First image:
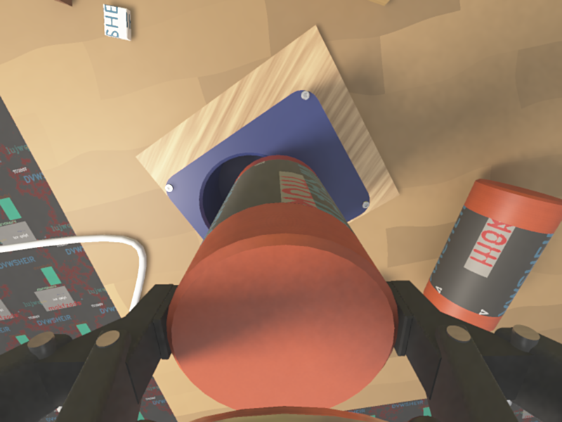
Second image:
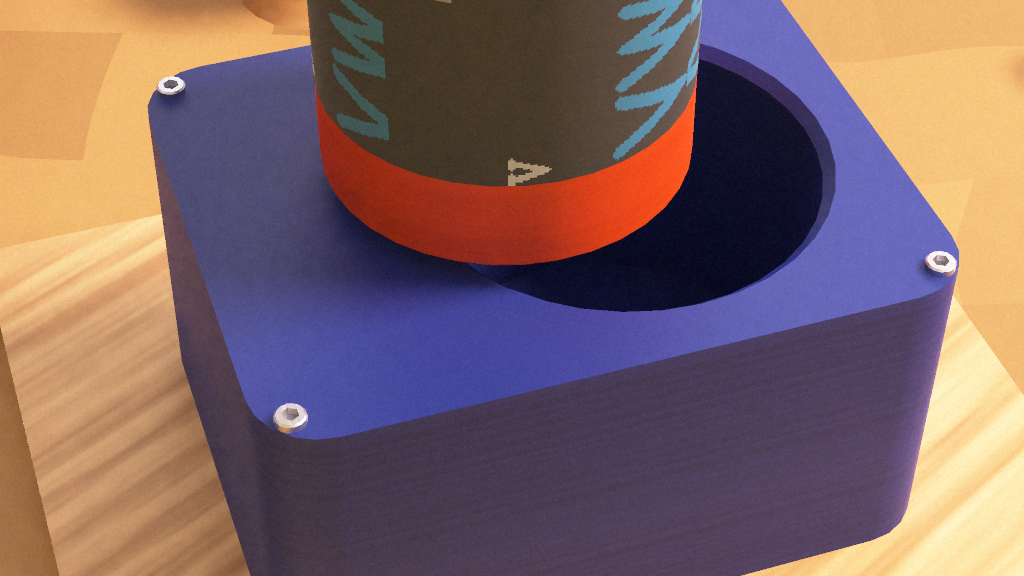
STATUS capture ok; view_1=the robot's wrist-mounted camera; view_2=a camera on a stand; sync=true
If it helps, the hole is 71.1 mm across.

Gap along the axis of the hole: 2.7 mm
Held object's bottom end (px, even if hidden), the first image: [277, 200]
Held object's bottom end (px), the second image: [506, 147]
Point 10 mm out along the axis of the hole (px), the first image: [250, 210]
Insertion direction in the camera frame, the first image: [0.00, -0.36, 0.93]
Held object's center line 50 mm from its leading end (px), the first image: [279, 230]
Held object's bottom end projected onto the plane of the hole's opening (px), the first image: [277, 199]
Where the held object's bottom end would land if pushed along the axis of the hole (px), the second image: [506, 160]
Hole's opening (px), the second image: [618, 160]
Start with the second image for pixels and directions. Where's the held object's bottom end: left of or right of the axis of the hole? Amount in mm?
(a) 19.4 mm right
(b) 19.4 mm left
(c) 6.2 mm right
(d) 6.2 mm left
b
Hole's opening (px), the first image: [251, 205]
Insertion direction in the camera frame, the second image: [-0.01, 0.72, 0.69]
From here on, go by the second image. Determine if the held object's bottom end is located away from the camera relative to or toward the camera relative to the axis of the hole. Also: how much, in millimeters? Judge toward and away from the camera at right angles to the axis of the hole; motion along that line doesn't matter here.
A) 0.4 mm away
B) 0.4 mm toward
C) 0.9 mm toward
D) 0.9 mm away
C
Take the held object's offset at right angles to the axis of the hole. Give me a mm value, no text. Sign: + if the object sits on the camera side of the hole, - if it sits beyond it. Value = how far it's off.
0.9
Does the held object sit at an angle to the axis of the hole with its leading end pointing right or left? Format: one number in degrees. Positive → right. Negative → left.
1
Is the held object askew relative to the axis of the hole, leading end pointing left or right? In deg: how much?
Right, 1 deg
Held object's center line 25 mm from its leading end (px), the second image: [505, 30]
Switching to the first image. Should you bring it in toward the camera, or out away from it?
Out away from it
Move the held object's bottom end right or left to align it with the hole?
Left
